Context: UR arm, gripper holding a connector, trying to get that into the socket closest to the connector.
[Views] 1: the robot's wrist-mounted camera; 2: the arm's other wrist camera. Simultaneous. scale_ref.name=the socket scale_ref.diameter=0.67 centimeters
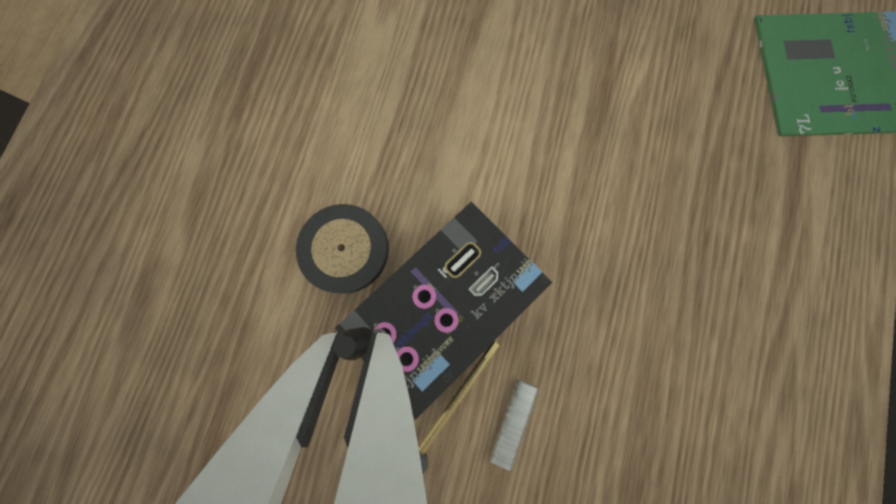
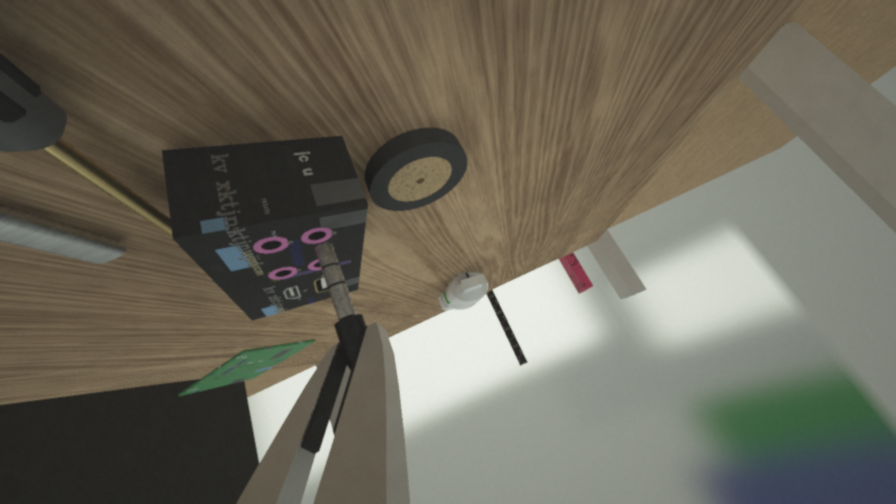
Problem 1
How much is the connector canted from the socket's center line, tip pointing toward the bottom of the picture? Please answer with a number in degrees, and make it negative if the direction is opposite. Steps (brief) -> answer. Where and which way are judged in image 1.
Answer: Tip at [379, 335]
50 mm back along its center line: [345, 346]
If it were straight, that would be at [343, 355]
The difference has a component of 8.5 px toward the top of the picture
At about 3.42 px/mm, that's 8.5 / 3.42 = 2.5 mm
Its back end leans asin(2.5 / 50) = 3° that way, so its tip points toward the bottom of the picture
Final answer: 3
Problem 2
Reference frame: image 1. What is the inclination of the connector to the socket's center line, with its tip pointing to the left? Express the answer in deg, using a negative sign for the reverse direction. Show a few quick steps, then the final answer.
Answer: Tip at [379, 335]
50 mm back along its center line: [345, 346]
If it were straight, that would be at [343, 355]
The difference has a component of 1.4 px to the right
At about 3.3 px/mm, that's 1.4 / 3.3 = 0.4 mm
Its back end leans asin(0.4 / 50) = 0° that way
Final answer: 0
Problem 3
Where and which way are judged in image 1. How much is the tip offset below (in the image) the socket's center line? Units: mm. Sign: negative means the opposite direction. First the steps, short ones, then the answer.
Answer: Tip at [379, 335], socket at [384, 334]
Gap along the axis ≈ 4.9 mm
Pushed straight in, it lands at [381, 334]
Its miss has a component of 0.2 px toward the top of the picture
Scale that way ≈ 2.16 px/mm
Offset = 0.2 / 2.16 = 0.1 mm
Final answer: -0.1
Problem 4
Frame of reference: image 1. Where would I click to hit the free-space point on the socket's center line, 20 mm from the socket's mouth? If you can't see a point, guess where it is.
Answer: [374, 340]
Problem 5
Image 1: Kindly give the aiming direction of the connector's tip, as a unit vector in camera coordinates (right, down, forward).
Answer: [-0.01, 0.20, 0.98]
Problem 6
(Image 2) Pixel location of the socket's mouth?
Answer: [317, 235]
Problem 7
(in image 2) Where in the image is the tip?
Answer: [323, 245]
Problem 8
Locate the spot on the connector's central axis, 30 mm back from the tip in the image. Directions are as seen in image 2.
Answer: [348, 319]
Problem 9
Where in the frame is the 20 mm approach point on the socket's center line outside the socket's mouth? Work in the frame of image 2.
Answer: [331, 282]
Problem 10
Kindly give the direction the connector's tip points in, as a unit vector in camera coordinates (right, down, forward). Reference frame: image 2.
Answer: [-0.40, -0.87, 0.27]
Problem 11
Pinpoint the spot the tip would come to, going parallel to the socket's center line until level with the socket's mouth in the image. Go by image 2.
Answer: [319, 234]
